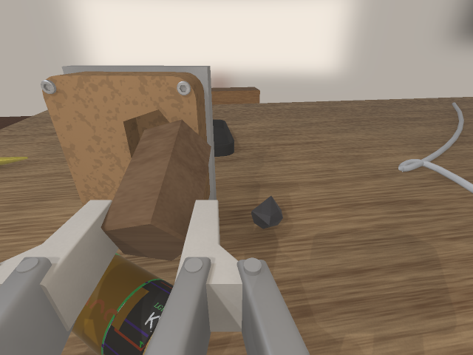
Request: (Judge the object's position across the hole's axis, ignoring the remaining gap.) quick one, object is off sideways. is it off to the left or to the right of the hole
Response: to the right
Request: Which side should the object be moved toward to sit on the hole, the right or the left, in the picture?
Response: left
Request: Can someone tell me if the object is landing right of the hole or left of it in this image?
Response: It's landing right of it.
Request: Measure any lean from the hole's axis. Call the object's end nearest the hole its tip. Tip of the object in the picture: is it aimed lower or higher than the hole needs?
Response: higher
